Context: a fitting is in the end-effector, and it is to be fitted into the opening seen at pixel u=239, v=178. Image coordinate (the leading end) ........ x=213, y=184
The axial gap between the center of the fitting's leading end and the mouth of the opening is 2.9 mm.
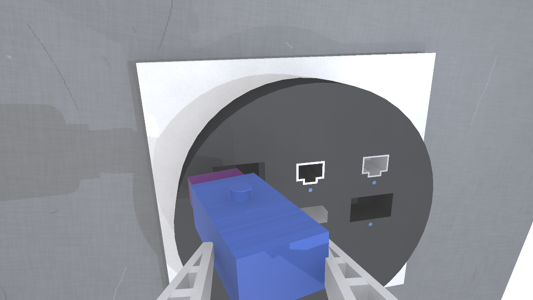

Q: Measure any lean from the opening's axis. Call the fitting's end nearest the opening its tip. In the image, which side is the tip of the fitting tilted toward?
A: Left
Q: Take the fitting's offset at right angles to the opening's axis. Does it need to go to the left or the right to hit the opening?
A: right
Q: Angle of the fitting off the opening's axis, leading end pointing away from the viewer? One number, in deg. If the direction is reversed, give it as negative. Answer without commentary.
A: 1
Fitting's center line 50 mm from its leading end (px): x=259, y=241
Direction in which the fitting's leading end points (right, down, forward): [-0.42, -0.23, 0.88]
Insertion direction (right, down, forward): [-0.20, -0.30, 0.93]
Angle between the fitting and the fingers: 22°
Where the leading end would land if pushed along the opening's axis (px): x=213, y=182
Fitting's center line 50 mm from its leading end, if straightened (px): x=221, y=255
